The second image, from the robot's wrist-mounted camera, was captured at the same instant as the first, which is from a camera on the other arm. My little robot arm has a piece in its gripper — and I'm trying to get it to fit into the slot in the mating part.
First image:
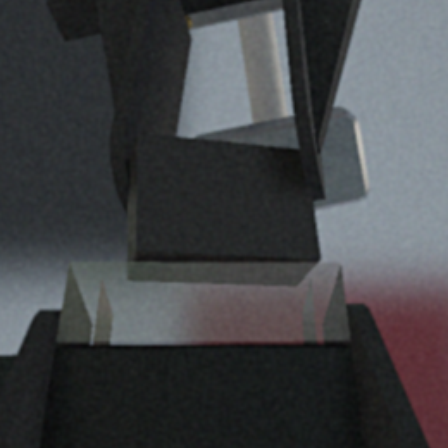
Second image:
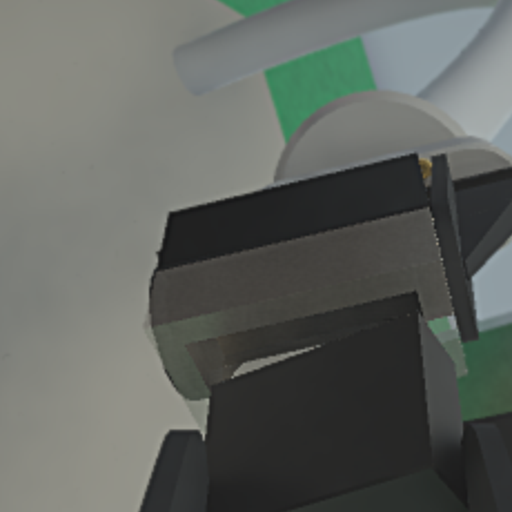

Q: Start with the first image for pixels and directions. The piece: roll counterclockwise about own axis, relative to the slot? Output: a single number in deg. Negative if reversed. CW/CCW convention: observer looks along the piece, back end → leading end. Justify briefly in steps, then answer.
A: Across its leading end, its midline runs from (131, 268) to (309, 275)
Matched to the slot, that would run from (131, 276) to (314, 266)
So it's rolled about 14° counterclockwise
Final answer: 14
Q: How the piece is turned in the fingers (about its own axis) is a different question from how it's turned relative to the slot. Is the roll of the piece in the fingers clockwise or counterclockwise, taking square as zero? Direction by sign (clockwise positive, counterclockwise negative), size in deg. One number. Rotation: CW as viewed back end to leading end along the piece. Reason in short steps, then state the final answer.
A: Across its leading end, its midline runs from (131, 268) to (309, 275)
Square in the fingers, that would run from (136, 285) to (314, 257)
So it's rolled about 29° counterclockwise
Final answer: -29
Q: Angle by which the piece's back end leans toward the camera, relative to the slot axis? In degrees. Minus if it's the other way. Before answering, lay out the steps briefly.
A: Leading end at (224, 271)
20 mm back along its center line: (217, 166)
If it were straight, that would be at (224, 175)
The difference has a component of 8.9 px toward the camera
At about 3.5 px/mm, that's 8.9 / 3.5 = 2.5 mm
Its back end leans asin(2.5 / 20) = 7° that way, so its leading end points away from the camera
Final answer: 7
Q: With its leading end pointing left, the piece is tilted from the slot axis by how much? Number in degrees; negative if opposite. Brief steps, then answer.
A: Leading end at (224, 271)
20 mm back along its center line: (217, 166)
If it were straight, that would be at (224, 175)
The difference has a component of 7.1 px left
At about 5.6 px/mm, that's 7.1 / 5.6 = 1.3 mm
Its back end leans asin(1.3 / 20) = 4° that way, so its leading end points right
Final answer: -4
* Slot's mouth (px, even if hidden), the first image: (207, 296)
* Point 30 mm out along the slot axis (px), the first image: (211, 151)
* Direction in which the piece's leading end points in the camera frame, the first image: [0.08, 0.88, -0.47]
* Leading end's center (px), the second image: (332, 371)
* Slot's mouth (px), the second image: (313, 353)
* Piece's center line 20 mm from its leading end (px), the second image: (333, 510)
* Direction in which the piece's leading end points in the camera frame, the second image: [-0.06, -0.74, 0.67]
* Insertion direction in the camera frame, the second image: [-0.09, -0.64, 0.76]
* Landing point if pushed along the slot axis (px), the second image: (331, 349)
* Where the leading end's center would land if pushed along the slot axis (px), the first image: (223, 296)
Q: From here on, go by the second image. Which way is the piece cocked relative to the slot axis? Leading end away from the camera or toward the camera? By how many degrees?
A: Toward, 8°
